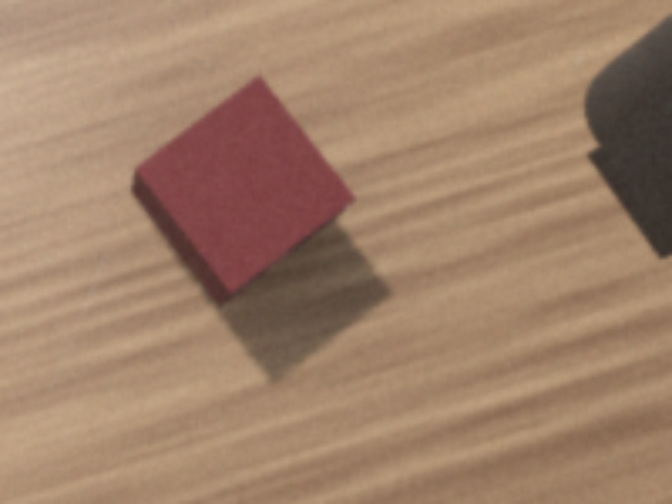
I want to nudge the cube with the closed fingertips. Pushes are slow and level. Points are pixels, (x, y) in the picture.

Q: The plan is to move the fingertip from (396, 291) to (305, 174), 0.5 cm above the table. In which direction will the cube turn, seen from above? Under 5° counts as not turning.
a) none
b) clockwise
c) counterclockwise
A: c
